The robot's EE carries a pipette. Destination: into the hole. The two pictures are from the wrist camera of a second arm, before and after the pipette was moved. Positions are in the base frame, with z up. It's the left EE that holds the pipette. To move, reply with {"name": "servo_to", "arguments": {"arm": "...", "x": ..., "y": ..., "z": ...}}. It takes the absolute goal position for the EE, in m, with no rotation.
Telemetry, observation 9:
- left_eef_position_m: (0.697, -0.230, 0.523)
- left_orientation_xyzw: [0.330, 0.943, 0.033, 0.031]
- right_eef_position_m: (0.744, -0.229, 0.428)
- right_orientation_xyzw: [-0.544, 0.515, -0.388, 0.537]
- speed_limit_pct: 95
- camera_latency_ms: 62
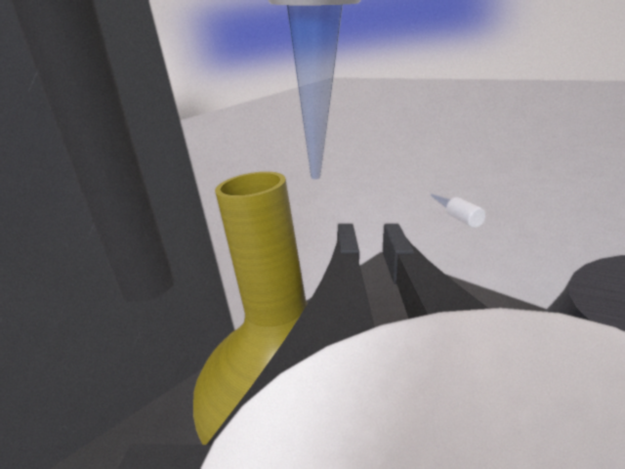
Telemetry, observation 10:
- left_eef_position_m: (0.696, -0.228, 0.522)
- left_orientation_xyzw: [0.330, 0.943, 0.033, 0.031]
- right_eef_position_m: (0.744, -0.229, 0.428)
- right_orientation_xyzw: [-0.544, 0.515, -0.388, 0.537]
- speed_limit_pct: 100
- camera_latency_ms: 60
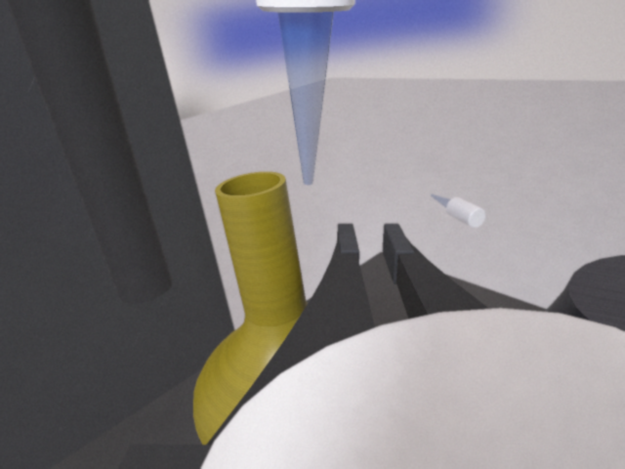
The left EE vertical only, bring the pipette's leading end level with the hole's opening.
{"name": "servo_to", "arguments": {"arm": "left", "x": 0.696, "y": -0.228, "z": 0.522}}
